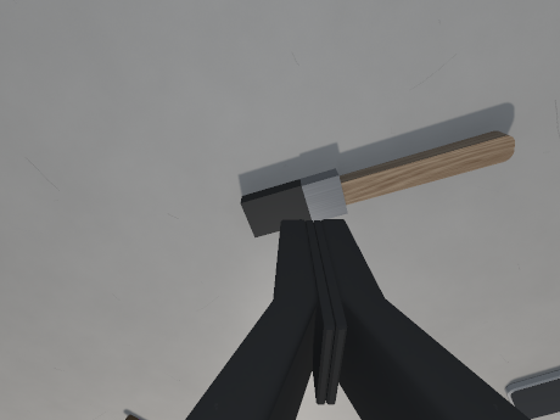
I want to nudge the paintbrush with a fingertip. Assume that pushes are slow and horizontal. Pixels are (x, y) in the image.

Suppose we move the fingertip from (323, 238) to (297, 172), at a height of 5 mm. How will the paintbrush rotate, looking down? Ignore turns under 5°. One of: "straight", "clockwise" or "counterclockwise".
clockwise

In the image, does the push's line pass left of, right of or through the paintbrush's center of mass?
Left of it

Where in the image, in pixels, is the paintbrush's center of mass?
(353, 187)

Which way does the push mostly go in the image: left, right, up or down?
up
